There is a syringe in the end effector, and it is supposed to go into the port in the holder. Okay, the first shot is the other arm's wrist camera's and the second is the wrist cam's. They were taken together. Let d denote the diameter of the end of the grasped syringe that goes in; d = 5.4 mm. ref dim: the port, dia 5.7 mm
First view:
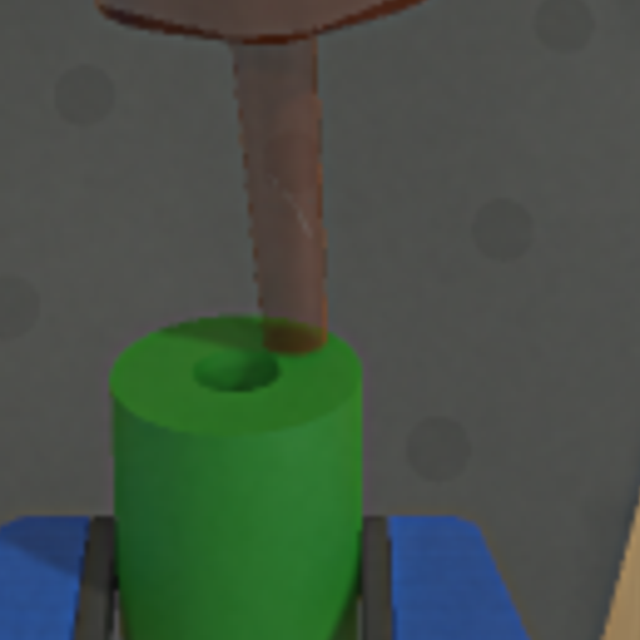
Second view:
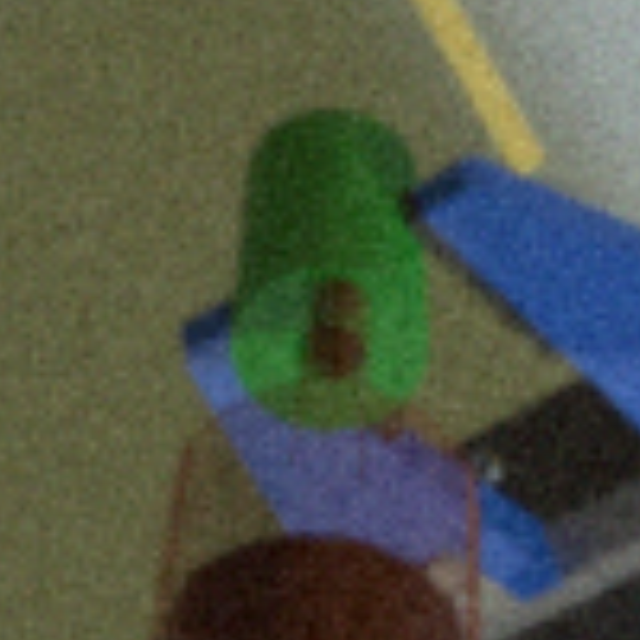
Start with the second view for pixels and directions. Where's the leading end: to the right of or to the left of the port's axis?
Right

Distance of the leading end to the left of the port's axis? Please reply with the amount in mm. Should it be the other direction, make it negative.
-0.8

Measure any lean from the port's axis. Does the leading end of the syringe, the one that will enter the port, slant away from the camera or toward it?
toward

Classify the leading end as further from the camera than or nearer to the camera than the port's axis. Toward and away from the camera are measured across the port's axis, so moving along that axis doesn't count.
Nearer

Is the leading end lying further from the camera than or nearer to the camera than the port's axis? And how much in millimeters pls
Nearer, 5.2 mm
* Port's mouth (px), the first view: [236, 370]
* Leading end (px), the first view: [295, 339]
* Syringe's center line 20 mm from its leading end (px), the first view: [274, 53]
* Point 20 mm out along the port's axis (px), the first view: [231, 73]
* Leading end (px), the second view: [340, 299]
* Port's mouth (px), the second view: [329, 351]
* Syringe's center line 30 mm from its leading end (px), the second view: [321, 555]
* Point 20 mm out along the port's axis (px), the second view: [327, 505]
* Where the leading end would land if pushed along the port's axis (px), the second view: [340, 297]
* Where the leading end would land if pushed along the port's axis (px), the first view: [295, 343]

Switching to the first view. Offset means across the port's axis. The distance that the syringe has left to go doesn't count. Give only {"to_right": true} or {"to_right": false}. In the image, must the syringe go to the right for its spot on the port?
{"to_right": false}
